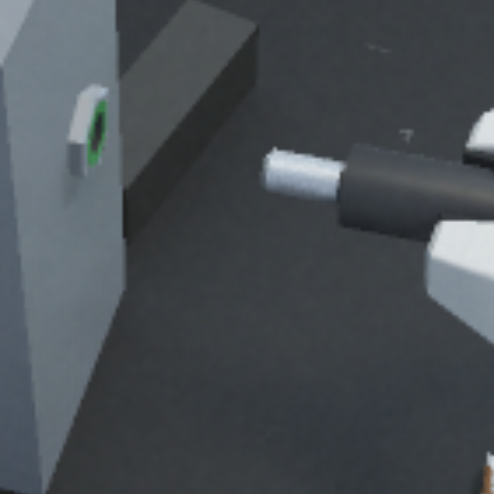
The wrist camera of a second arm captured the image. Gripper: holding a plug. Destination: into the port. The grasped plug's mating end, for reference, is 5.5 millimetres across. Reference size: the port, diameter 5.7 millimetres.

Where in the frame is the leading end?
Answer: (264, 169)
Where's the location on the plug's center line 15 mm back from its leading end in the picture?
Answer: (376, 190)
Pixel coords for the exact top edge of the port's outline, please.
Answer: (101, 111)
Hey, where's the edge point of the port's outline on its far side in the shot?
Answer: (102, 134)
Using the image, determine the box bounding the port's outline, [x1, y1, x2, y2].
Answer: [91, 111, 103, 154]
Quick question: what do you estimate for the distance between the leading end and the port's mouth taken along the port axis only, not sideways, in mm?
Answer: 22.9
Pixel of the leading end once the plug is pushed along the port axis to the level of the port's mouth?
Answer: (96, 135)
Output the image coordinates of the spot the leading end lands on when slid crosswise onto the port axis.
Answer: (265, 166)
